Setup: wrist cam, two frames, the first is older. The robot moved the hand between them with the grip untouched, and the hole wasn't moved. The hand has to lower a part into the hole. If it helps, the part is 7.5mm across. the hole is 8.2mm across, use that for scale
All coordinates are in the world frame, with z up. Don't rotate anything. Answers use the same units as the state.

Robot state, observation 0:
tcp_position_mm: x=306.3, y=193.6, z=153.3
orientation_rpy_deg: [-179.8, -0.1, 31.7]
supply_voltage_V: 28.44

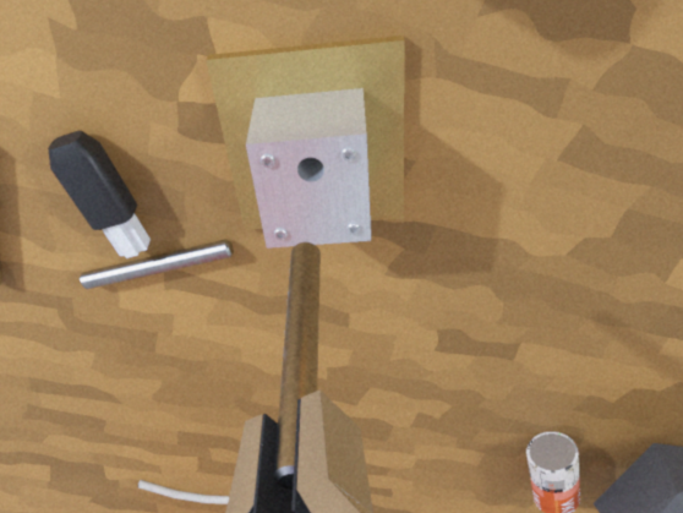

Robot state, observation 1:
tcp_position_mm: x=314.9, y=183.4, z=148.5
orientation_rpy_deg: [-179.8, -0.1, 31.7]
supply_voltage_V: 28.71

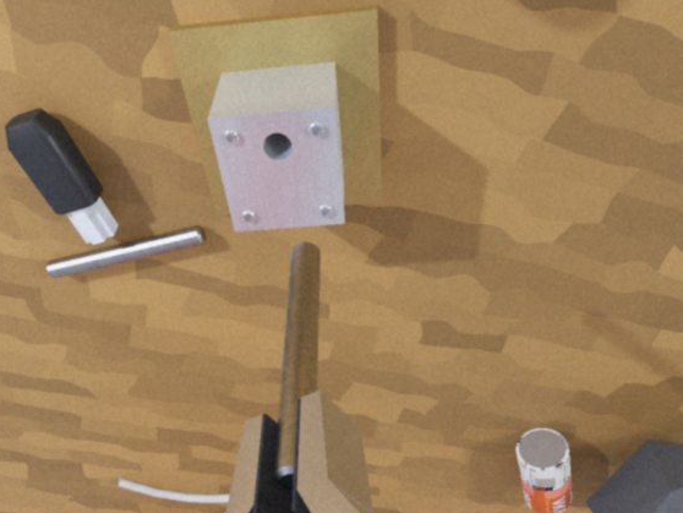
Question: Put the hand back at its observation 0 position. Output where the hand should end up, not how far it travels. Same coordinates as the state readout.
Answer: x=306.3, y=193.6, z=153.3
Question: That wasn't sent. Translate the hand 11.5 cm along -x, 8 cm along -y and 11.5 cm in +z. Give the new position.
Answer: x=199.9, y=103.4, z=263.5
